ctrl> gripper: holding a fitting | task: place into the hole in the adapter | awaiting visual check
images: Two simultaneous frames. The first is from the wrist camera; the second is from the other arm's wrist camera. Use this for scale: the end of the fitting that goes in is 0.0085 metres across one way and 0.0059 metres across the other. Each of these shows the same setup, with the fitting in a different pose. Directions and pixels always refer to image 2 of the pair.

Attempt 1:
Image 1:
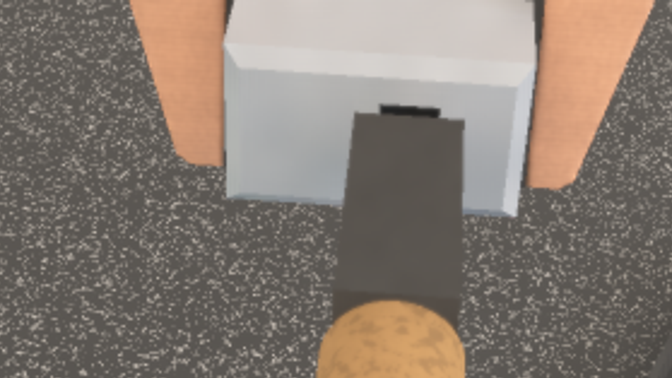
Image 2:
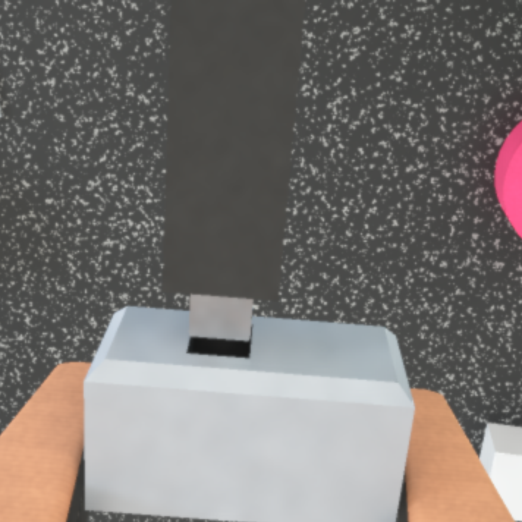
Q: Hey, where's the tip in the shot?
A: [221, 322]

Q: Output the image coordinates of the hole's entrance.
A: [220, 338]

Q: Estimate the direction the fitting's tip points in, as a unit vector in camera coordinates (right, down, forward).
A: [-0.08, 0.89, 0.45]

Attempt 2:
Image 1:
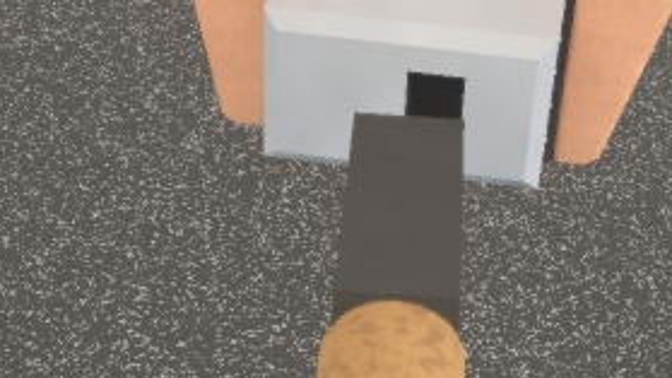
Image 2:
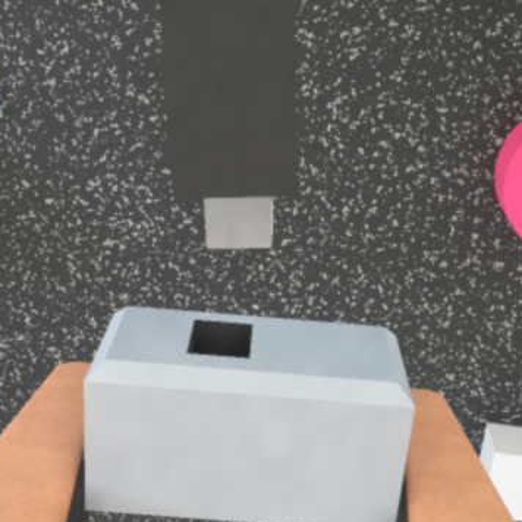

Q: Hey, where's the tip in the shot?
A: [241, 235]

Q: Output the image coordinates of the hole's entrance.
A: [220, 338]

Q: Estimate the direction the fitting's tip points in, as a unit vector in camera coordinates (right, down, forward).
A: [0.03, 0.89, 0.45]

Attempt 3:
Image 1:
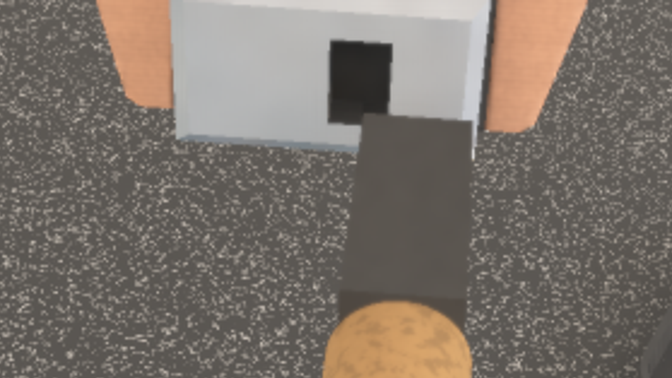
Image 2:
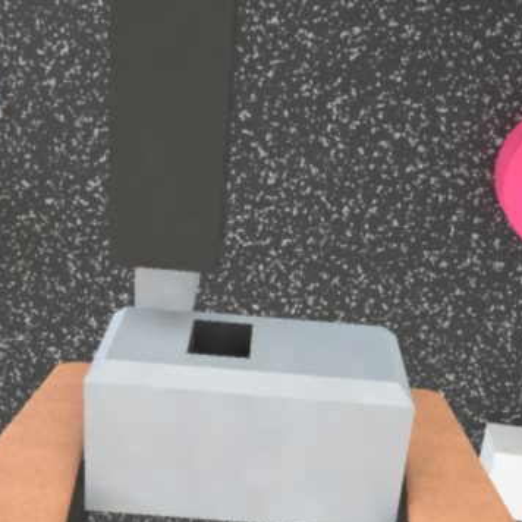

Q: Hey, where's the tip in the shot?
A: [168, 296]

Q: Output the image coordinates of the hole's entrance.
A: [220, 338]

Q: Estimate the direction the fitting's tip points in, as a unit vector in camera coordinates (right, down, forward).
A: [-0.09, 0.89, 0.45]

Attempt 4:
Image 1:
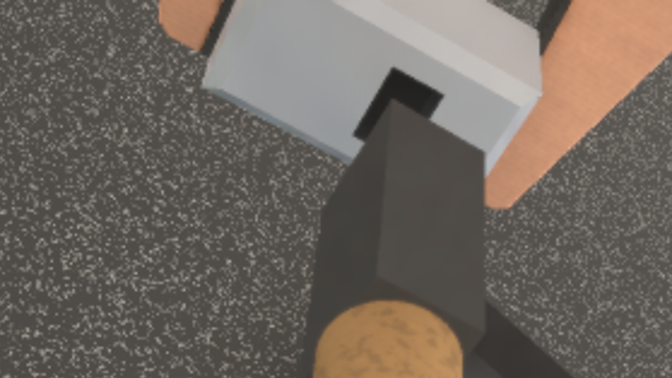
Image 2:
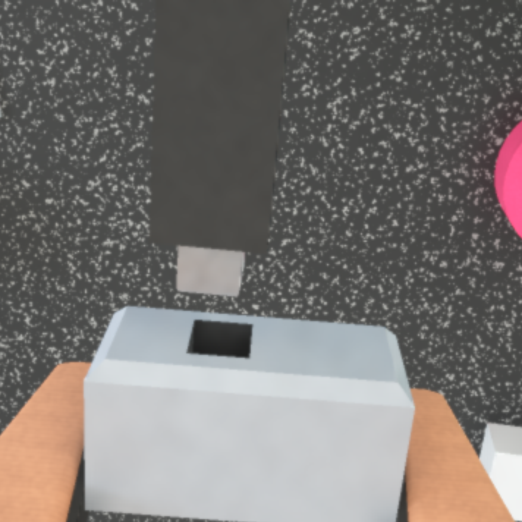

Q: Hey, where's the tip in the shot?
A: [211, 279]

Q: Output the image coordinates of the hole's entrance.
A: [220, 338]

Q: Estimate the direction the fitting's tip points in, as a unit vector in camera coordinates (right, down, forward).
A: [-0.09, 0.89, 0.45]

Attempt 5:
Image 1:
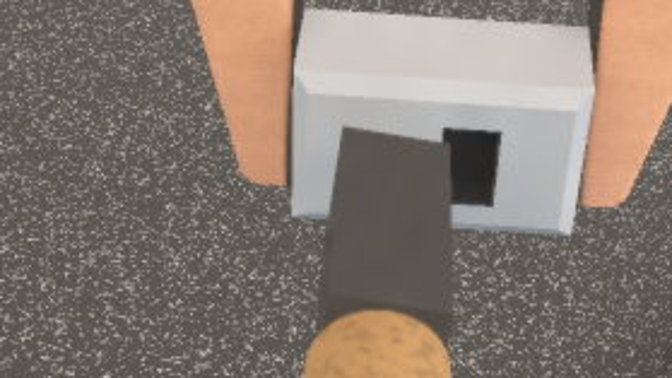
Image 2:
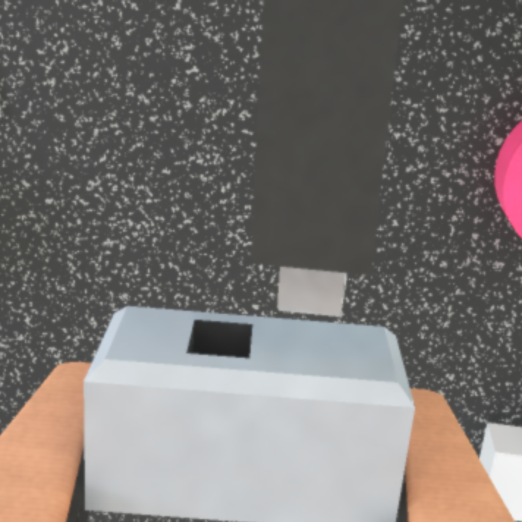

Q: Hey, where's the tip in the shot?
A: [312, 297]

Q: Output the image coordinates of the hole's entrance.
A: [220, 338]

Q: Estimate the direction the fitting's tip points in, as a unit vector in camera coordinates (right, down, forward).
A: [-0.05, 0.88, 0.48]

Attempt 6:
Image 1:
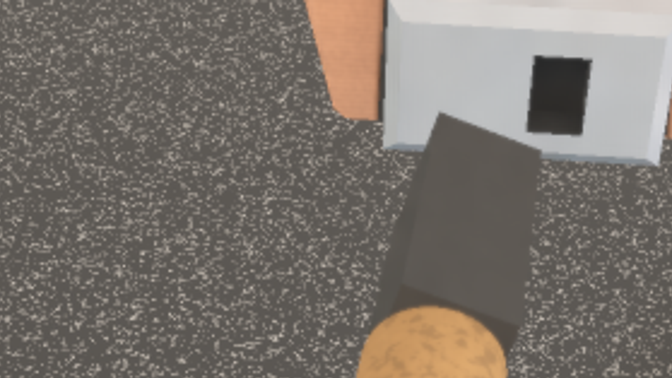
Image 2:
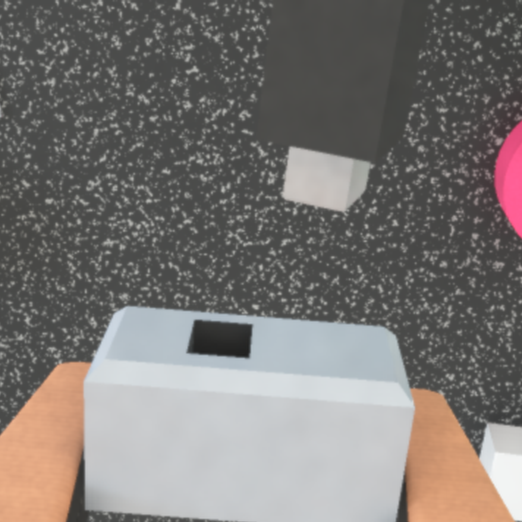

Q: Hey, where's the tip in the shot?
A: [325, 196]

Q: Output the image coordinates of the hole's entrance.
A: [220, 338]

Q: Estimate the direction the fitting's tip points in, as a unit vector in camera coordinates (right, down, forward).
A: [-0.13, 0.88, 0.45]
